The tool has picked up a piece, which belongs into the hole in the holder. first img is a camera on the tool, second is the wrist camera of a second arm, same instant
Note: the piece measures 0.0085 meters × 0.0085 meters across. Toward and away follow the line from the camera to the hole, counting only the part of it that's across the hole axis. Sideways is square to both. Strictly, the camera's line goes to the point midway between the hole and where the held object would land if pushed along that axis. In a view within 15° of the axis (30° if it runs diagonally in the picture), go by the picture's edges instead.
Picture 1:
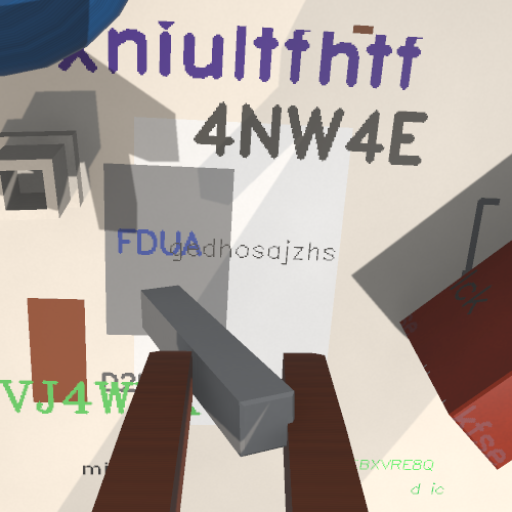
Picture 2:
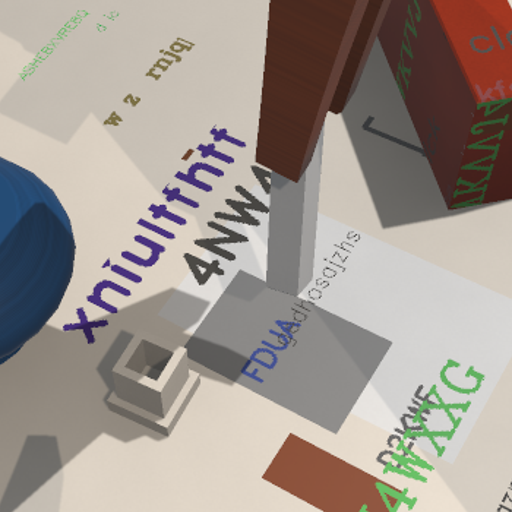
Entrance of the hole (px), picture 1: (23, 190)
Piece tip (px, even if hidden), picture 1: (160, 305)
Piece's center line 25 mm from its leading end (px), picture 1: (194, 343)
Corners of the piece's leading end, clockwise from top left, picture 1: (142, 291), (175, 287), (177, 319), (144, 324)
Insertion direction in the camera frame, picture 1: [-0.07, -0.36, 0.93]
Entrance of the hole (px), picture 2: (149, 359)
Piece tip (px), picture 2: (289, 284)
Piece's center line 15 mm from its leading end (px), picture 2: (292, 231)
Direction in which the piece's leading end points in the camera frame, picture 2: [0.01, 0.78, 0.63]
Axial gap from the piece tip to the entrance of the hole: 11 mm
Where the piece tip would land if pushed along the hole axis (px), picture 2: (287, 308)
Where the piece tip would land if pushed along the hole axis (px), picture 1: (163, 285)

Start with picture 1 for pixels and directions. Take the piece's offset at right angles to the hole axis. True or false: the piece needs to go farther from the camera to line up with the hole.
False

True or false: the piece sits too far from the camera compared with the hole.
True

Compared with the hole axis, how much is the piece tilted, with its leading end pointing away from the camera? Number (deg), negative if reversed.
16

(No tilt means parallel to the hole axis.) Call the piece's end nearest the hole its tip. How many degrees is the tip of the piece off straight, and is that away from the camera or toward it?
16°, away from the camera

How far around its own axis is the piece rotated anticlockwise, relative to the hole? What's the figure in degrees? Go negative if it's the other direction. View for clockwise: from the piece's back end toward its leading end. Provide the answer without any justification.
-2
